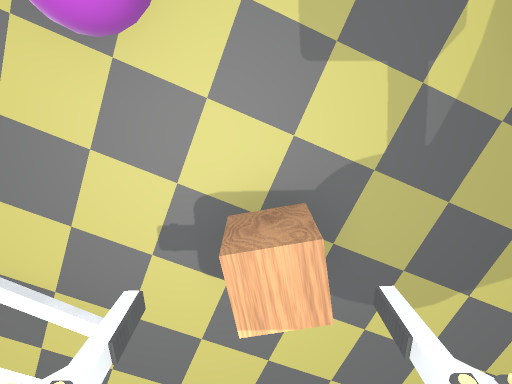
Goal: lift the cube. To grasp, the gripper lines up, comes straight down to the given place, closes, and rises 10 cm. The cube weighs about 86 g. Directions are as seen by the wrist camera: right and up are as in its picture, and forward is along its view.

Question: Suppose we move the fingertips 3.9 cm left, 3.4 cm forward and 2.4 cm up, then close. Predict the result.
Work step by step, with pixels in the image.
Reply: Open fingertips: (100, 237) and (283, 233)
Their height above the table: 2.6 cm
Way in: a finger hits the cube at (289, 248).
Answer: A finger hits the cube on the way in.

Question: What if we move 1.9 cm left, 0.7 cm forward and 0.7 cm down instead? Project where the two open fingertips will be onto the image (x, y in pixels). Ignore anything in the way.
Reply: (111, 307) and (329, 303)

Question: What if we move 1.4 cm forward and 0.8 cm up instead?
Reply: (155, 274) and (362, 270)

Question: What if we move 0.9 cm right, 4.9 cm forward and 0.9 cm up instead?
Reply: (188, 256) and (357, 253)
